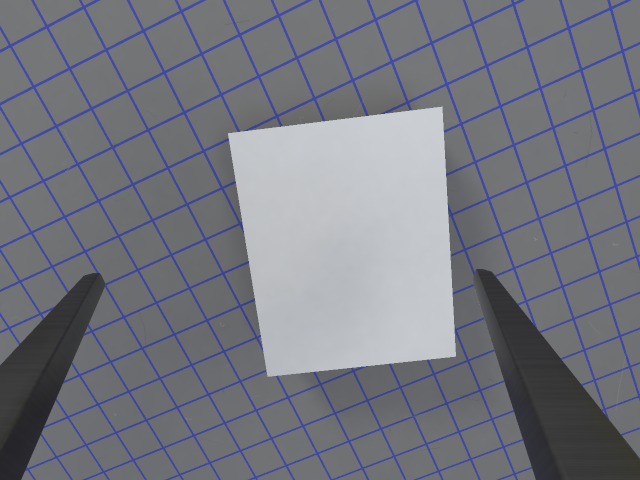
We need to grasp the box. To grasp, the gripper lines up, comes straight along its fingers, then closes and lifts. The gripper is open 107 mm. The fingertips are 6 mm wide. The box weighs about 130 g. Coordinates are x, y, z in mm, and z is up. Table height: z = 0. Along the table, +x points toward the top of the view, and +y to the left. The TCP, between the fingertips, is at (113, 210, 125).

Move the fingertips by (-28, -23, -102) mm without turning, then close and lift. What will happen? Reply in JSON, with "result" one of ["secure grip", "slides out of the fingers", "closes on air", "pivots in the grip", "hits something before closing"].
{"result": "secure grip"}

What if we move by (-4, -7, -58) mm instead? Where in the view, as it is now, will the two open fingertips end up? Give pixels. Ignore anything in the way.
(189, 243) and (443, 241)

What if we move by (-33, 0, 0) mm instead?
(115, 382) and (465, 379)

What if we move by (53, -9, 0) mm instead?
(112, 84) and (523, 79)

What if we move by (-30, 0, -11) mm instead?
(129, 354) and (455, 352)

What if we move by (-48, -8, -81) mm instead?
(209, 319) and (425, 317)

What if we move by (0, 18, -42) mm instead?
(109, 244) and (389, 241)

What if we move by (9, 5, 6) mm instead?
(68, 253) and (464, 249)

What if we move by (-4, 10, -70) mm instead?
(157, 238) and (396, 235)
